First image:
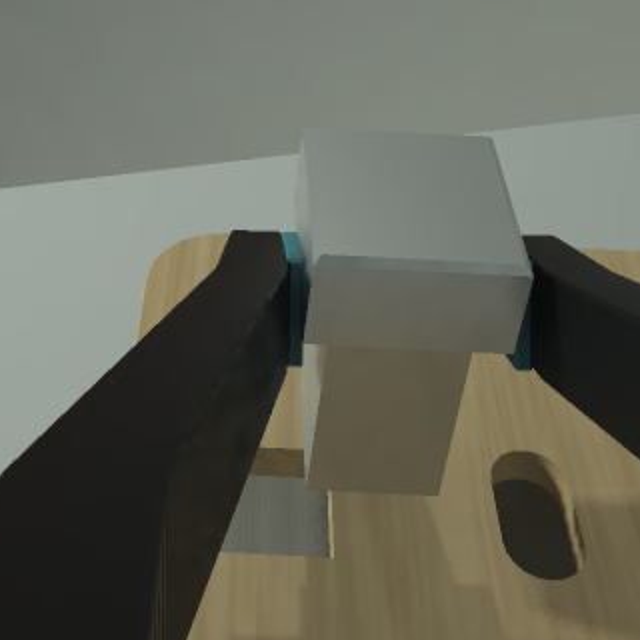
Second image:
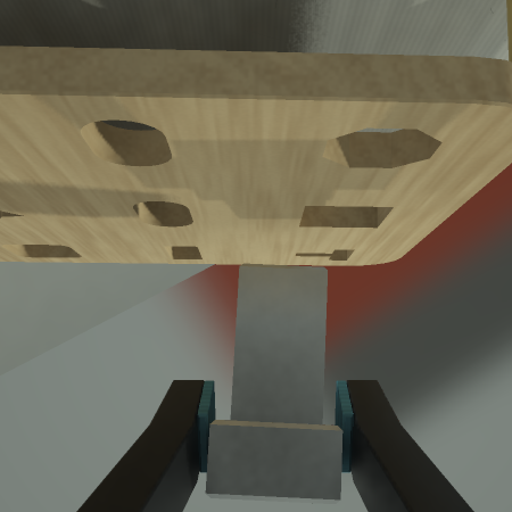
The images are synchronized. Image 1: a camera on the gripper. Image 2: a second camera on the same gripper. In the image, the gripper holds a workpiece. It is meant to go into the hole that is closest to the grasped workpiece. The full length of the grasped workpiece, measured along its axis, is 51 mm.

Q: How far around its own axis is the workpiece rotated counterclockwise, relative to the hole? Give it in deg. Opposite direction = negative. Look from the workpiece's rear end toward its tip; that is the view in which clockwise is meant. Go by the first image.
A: 2.0
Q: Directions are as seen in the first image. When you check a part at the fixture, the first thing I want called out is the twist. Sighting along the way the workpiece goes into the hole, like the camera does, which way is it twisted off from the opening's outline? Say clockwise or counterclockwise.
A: counterclockwise
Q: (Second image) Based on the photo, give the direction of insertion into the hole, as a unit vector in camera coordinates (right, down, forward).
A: [0.01, -0.99, 0.13]
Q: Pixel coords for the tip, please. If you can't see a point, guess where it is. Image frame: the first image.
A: (365, 440)
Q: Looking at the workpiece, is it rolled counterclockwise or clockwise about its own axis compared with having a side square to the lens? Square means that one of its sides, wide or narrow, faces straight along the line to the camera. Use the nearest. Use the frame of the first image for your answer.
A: Counterclockwise
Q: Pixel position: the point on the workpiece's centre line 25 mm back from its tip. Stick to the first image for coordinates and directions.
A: (386, 326)
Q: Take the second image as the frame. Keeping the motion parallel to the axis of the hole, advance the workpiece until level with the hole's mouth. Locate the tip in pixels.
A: (283, 217)
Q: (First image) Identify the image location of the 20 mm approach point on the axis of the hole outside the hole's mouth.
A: (274, 409)
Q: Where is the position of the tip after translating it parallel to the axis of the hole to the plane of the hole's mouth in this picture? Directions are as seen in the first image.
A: (358, 500)
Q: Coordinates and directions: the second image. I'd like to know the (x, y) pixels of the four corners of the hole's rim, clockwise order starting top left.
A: (305, 205), (394, 207), (377, 227), (299, 226)
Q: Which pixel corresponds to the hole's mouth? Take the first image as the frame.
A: (269, 498)
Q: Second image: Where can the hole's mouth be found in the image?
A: (343, 217)
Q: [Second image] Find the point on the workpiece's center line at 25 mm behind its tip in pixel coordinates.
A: (278, 379)
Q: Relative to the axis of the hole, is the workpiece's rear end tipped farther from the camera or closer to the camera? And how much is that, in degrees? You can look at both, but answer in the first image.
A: 2.6 deg closer
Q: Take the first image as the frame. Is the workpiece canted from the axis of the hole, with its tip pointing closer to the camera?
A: No
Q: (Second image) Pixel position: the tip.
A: (283, 273)
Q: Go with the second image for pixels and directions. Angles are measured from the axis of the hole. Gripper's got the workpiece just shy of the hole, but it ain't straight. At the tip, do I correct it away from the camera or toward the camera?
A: Toward
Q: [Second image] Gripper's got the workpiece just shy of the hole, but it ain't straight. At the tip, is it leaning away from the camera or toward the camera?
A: Away
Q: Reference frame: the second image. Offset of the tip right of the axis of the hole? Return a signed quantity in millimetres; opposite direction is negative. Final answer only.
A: -14
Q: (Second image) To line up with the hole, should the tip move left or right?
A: Right
